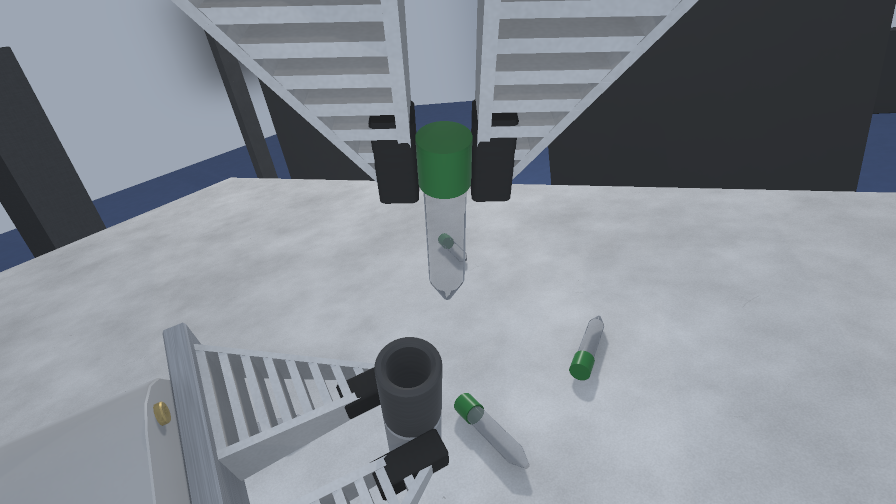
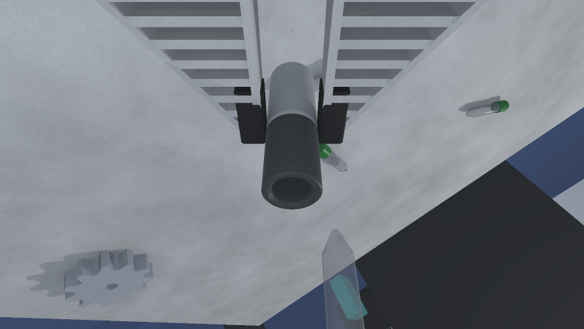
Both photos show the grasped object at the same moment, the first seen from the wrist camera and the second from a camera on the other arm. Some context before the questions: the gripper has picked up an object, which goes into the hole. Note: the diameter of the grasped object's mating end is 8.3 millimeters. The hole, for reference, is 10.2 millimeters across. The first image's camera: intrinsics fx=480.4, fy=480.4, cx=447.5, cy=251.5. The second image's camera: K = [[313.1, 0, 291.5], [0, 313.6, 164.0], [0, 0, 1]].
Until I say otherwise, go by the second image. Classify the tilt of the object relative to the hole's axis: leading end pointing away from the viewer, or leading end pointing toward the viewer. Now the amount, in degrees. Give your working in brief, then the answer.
If it were straight, the object would be seen about 60° from end-on
It's seen about 58° from end-on
Its rear end leans 60 - 58 = 2° toward the viewer, so its leading end points away from the viewer
Answer: 2° away
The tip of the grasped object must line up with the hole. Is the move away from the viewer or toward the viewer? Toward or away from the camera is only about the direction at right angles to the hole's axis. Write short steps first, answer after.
The second image: leading end at (335, 230), hole at (292, 193)
The first image: leading end at (447, 296), hole at (408, 364)
Let g be the gap along the axis, d the offset away from the second image's camera, and s the offset to the right in the second image
s ≈ 10.6 mm
In the second image it looks 10.5 mm out along the axis: 0.8 g + 0.6 d - 0.05 s = 10.5
In the first image it looks 10.8 mm across the axis (right is positive): 0.9 d - 0.44 s = 10.8
Solving: g = 0.9 mm, d = 17.2 mm
Answer: toward
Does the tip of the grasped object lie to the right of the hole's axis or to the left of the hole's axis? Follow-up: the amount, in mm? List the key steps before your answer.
Leading end at (335, 230), hole at (292, 193)
Gap along the axis ≈ 0.9 mm
Pushed straight in, it lands at (334, 227)
Its miss has a component of 40.5 px to the right
Scale that way ≈ 3.81 px/mm
Offset = 40.5 / 3.81 = 10.6 mm
Answer: 10.6 mm right
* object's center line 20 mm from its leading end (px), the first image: (446, 239)
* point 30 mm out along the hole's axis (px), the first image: (400, 275)
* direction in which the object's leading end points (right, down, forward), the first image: [0.01, 0.67, 0.74]
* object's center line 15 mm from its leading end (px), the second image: (340, 283)
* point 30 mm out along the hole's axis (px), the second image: (292, 327)
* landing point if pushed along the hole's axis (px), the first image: (447, 298)
